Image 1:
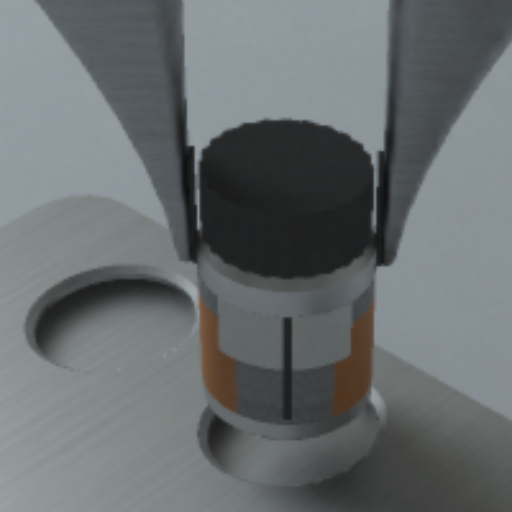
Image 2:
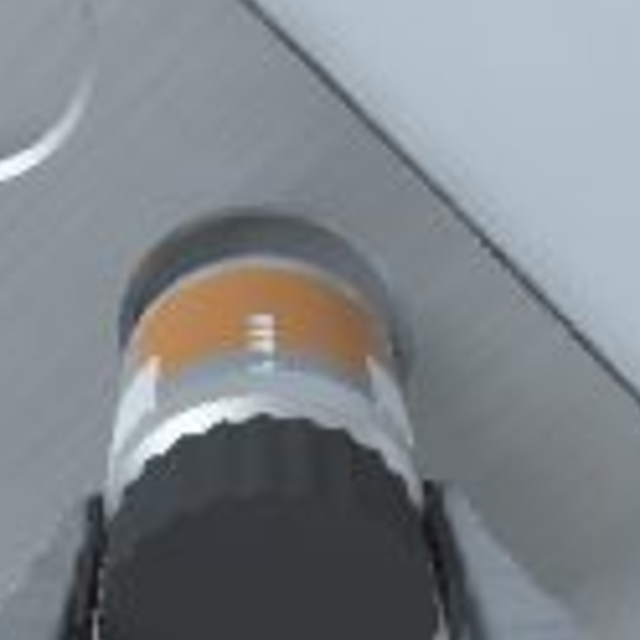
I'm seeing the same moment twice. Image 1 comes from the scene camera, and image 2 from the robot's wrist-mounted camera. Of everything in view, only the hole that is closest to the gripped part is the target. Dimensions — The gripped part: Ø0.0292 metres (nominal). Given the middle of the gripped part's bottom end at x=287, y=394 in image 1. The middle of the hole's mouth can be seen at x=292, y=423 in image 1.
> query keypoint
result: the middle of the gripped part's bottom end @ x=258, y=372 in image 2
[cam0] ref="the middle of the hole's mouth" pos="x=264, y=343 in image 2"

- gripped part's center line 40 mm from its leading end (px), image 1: x=286, y=198
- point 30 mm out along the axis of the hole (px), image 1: x=270, y=284
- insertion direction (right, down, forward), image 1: [0.02, 0.70, 0.72]
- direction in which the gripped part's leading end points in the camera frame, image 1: [-0.09, 0.70, 0.71]
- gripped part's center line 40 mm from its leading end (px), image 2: x=267, y=589
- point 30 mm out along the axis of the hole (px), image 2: x=234, y=482
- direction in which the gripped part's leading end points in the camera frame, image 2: [0.03, -0.32, 0.95]
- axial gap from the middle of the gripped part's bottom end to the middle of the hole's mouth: 6.9 mm
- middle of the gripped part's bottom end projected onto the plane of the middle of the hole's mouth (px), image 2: x=264, y=344
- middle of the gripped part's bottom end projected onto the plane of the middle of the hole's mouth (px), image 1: x=292, y=424
